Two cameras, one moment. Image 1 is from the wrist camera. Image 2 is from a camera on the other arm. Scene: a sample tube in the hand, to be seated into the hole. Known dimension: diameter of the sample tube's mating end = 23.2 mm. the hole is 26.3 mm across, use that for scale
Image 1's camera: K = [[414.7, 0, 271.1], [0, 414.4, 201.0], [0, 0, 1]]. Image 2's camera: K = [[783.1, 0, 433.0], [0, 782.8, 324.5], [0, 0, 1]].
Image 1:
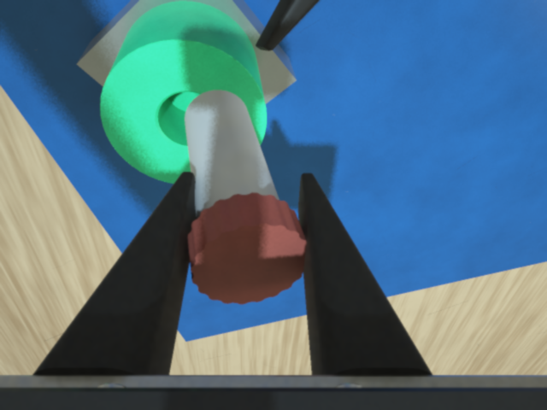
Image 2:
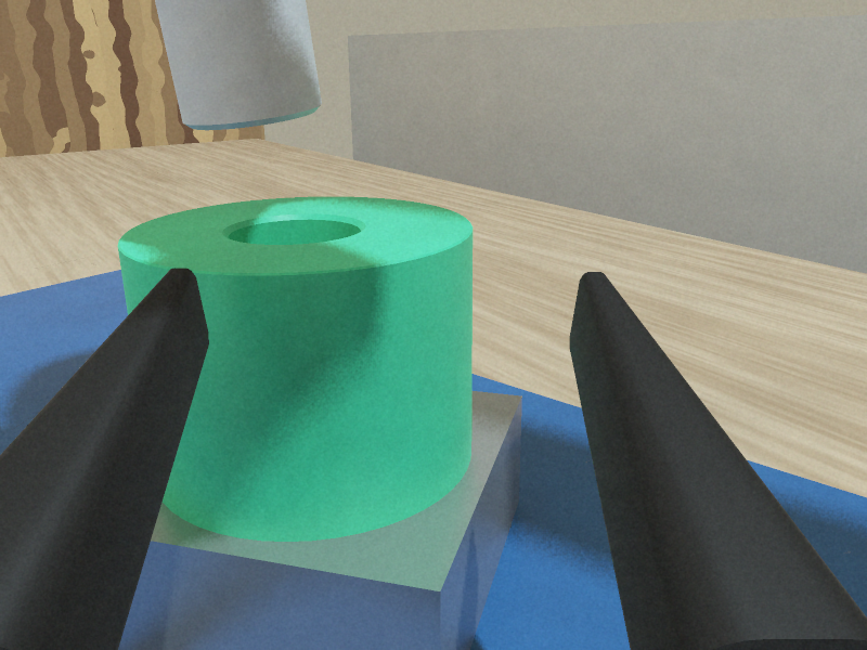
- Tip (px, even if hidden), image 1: [216, 118]
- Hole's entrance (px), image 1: [189, 121]
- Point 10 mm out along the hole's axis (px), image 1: [188, 133]
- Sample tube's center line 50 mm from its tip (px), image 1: [238, 208]
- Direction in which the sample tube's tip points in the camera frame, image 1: [-0.22, -0.65, 0.73]
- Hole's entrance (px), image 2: [294, 228]
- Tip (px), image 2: [254, 118]
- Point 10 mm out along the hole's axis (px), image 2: [291, 178]
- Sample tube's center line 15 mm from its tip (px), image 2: [236, 23]
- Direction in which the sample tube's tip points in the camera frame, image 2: [0.11, 0.92, 0.39]
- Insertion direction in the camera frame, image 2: [0.01, 0.94, 0.33]
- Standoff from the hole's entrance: 23.0 mm
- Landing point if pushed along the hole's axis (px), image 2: [265, 251]
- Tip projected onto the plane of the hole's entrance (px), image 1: [216, 90]
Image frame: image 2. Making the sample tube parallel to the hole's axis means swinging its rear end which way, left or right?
Right
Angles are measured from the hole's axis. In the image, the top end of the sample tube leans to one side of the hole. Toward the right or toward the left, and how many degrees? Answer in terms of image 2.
Toward the left, 6°
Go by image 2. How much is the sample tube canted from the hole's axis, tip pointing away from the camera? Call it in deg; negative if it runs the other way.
2
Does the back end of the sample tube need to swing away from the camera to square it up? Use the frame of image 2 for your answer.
Yes
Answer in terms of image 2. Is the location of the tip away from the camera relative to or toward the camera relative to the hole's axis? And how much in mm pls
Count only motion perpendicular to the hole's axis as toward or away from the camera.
Toward, 17.9 mm
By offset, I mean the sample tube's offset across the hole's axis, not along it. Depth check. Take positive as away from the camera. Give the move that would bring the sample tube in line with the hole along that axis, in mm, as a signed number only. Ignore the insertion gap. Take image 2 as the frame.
+17.9
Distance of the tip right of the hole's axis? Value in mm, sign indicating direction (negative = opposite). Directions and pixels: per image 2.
-5.7
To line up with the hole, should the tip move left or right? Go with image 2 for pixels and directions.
Right
